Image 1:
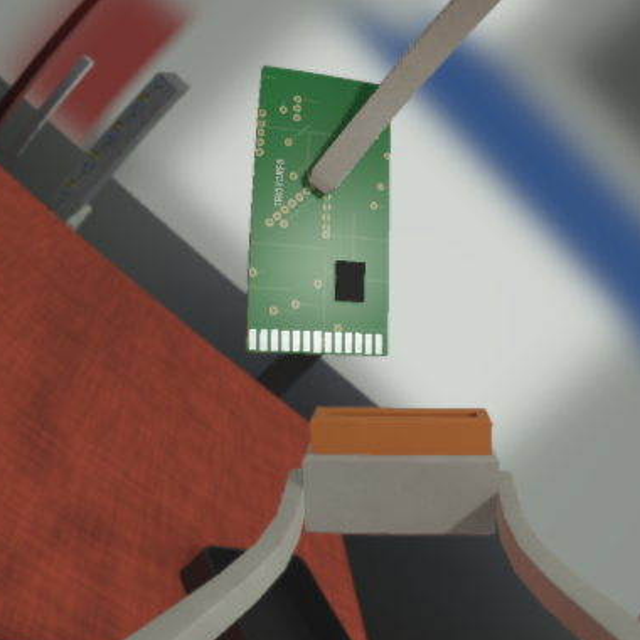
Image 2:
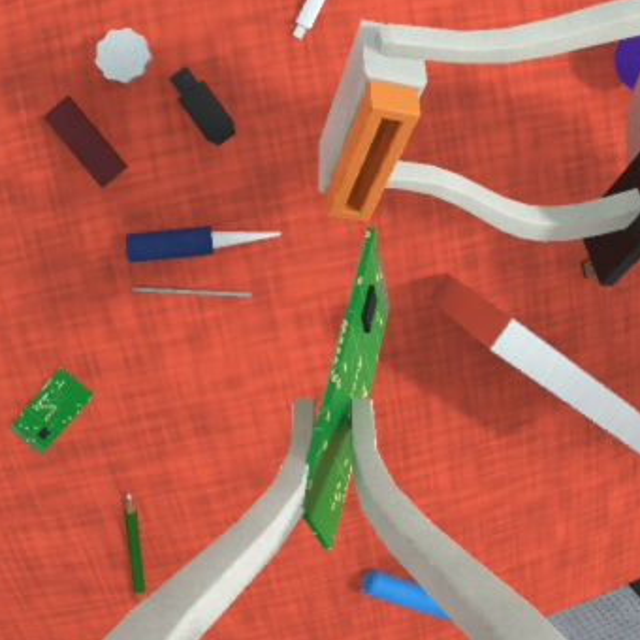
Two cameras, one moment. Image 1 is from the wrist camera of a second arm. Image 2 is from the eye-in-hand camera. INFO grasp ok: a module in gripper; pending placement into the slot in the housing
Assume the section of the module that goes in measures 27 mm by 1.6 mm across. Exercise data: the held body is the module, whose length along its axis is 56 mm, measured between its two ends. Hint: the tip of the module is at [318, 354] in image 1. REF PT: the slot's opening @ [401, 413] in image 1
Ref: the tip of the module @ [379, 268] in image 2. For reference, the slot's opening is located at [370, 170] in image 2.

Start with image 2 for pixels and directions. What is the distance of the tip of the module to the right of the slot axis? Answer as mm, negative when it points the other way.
1

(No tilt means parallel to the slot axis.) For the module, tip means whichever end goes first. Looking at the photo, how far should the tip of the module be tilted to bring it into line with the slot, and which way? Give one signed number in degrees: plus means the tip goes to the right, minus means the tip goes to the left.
-13°

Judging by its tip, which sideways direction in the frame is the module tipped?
Right

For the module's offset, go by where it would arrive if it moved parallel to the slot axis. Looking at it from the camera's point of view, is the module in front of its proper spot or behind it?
behind

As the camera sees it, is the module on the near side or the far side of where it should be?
the far side

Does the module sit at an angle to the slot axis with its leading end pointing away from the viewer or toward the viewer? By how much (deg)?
4 degrees away

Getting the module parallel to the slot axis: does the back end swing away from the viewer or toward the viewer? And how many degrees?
4 degrees away

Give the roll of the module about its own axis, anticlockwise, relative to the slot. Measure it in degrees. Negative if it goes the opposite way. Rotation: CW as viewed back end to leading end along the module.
24

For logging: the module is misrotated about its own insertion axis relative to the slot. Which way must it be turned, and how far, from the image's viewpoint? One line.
clockwise 24 degrees

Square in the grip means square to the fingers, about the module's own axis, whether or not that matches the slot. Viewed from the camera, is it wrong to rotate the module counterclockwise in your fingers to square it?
Yes

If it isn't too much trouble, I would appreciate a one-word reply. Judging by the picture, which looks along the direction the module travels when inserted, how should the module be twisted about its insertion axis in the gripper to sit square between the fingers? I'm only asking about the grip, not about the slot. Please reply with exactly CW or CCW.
CW
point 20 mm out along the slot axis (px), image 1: [402, 312]
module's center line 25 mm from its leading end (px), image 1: [321, 222]
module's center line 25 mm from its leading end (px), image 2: [354, 373]
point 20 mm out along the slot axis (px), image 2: [373, 254]
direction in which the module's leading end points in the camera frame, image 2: [0.23, -0.79, 0.57]
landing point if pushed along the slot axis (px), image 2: [377, 218]
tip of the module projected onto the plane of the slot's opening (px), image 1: [320, 421]
